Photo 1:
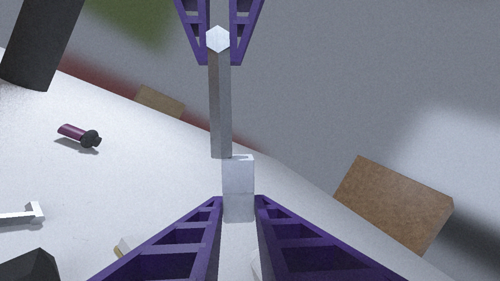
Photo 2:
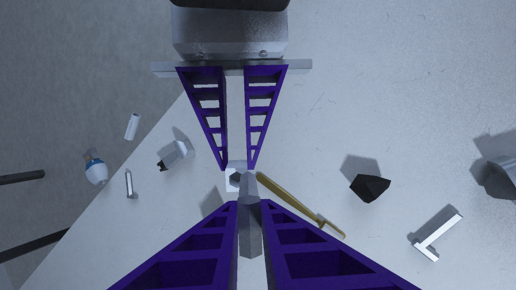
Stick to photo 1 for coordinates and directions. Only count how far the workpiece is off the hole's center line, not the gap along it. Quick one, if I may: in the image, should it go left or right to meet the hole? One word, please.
right
